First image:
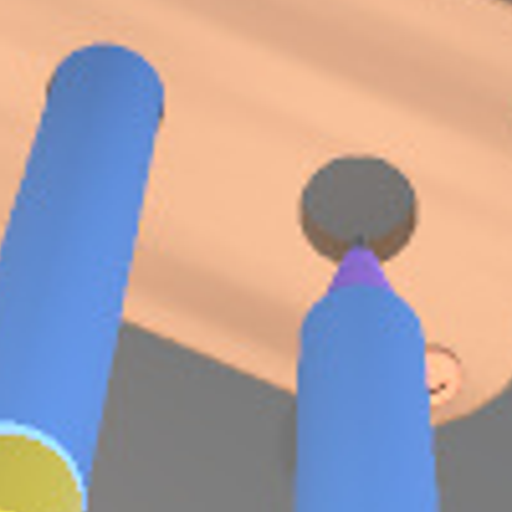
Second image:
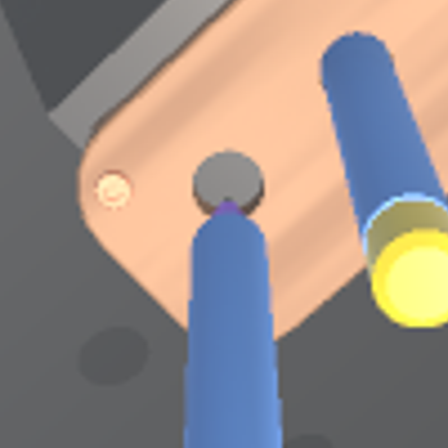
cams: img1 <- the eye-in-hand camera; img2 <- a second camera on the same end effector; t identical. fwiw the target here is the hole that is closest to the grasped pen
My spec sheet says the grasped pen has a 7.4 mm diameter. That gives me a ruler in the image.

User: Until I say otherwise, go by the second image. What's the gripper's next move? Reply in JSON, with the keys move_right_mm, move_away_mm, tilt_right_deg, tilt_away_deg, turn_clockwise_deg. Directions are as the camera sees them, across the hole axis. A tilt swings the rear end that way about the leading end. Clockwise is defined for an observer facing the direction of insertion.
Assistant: {"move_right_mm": 0.1, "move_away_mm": 0.1, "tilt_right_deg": 0, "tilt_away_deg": 0, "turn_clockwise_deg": 0}
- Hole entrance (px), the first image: (358, 211)
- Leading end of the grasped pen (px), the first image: (358, 240)
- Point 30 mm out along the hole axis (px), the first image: (360, 397)
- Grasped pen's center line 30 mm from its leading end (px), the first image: (364, 437)
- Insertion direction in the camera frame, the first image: [0.04, -0.22, 0.97]
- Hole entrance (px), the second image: (228, 186)
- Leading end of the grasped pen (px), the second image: (227, 199)
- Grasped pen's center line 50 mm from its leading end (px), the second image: (231, 377)
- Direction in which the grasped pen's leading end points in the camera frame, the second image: [0.00, -0.47, 0.88]
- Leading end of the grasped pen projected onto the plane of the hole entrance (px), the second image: (227, 186)
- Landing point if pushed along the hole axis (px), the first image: (358, 213)
